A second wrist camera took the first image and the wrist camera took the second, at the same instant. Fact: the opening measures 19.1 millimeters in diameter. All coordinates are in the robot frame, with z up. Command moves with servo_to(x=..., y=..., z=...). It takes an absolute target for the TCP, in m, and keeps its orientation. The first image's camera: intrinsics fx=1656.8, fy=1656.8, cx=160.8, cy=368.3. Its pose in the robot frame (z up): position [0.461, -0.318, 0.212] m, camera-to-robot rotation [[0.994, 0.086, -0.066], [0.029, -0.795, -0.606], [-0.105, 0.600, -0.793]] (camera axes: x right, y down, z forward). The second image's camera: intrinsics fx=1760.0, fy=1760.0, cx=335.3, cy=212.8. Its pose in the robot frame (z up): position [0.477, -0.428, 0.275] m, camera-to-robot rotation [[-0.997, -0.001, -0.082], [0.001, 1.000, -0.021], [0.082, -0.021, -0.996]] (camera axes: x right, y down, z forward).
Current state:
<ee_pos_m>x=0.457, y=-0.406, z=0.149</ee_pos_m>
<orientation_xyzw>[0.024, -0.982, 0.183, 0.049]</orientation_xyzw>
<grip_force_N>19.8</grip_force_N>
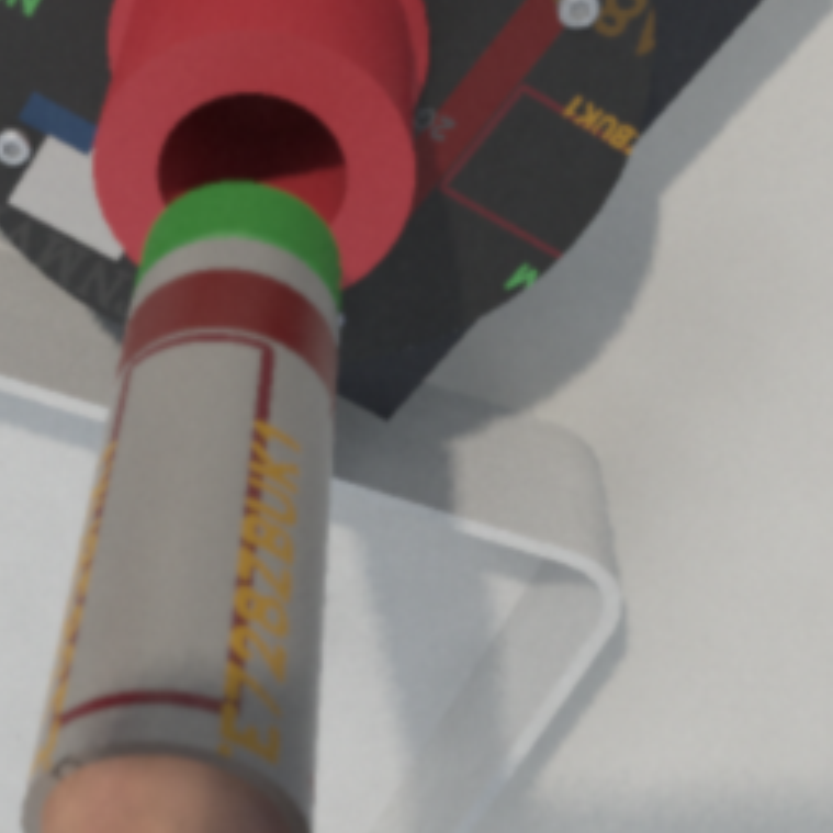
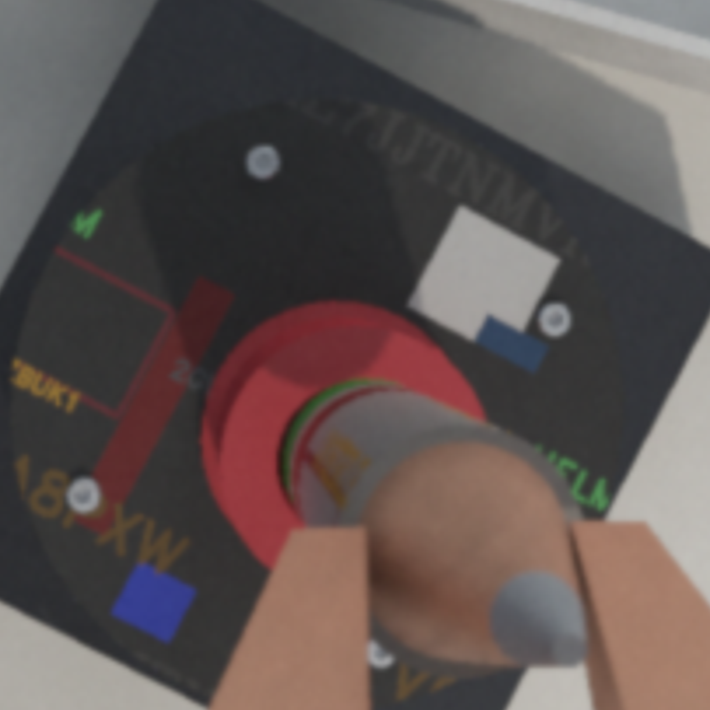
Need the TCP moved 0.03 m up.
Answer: servo_to(x=0.457, y=-0.406, z=0.179)

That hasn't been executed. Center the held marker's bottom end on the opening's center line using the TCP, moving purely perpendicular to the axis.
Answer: servo_to(x=0.457, y=-0.405, z=0.149)
